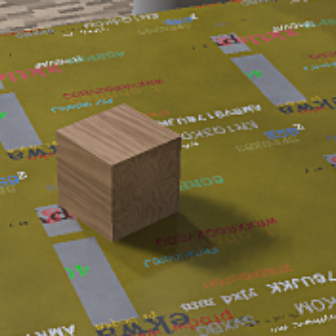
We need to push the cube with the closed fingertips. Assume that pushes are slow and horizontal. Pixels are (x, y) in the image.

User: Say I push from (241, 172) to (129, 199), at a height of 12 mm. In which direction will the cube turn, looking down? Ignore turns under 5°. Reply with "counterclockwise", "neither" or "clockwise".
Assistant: clockwise
